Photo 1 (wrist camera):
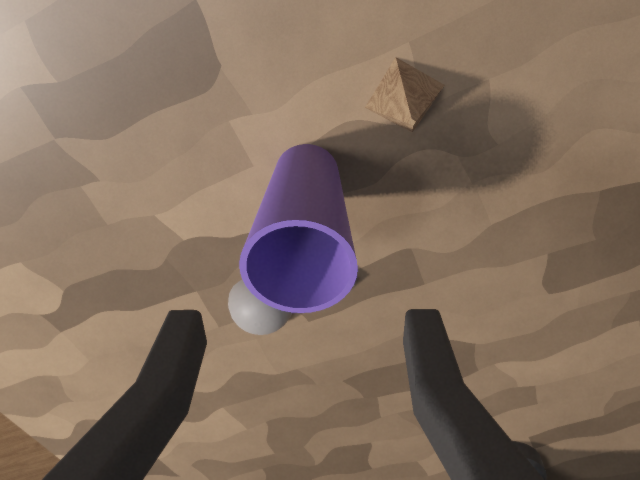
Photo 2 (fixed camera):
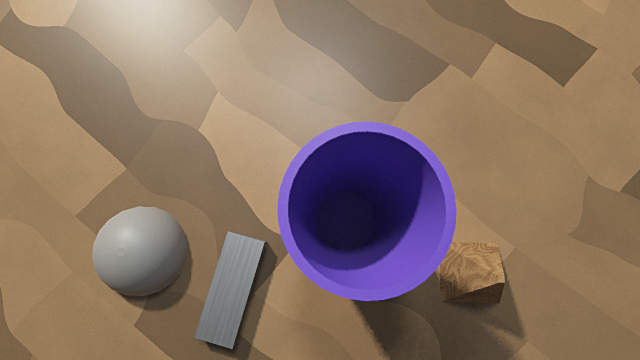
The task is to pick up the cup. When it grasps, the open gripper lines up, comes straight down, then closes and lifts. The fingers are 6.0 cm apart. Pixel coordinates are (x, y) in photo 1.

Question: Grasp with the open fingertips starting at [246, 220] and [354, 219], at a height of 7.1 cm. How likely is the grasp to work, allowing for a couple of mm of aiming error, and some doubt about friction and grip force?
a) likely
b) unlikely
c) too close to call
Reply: c
